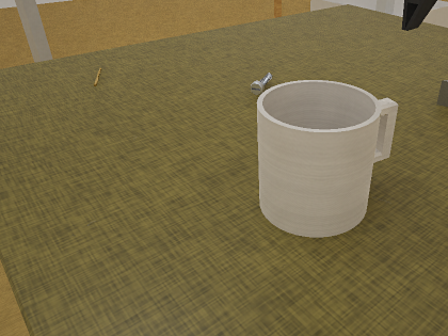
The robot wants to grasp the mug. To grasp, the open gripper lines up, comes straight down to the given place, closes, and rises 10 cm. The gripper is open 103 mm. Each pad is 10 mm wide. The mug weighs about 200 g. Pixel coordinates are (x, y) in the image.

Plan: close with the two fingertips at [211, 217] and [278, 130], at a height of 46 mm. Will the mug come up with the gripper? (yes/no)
no
